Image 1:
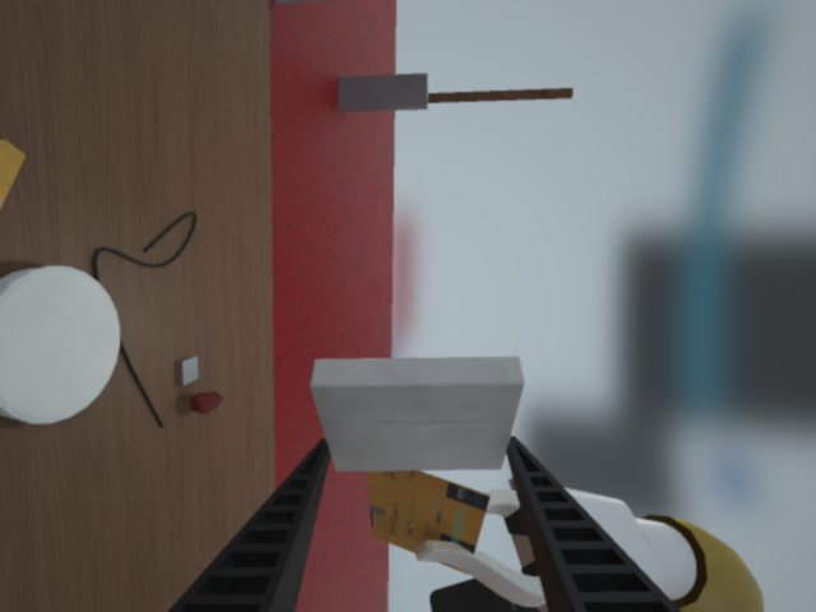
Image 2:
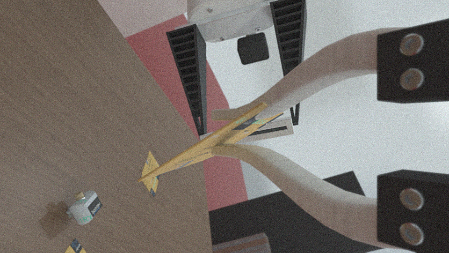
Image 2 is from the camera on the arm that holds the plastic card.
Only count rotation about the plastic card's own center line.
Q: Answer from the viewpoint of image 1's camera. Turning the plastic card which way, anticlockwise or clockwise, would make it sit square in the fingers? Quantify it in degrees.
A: anticlockwise, 31.0°
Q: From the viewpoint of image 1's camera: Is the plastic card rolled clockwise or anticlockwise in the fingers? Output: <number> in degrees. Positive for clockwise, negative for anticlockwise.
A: 31.0
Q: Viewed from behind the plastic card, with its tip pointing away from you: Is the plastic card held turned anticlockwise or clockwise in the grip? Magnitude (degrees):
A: anticlockwise, 31.0°
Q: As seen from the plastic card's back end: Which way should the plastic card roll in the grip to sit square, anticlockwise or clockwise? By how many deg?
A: clockwise, 31.0°
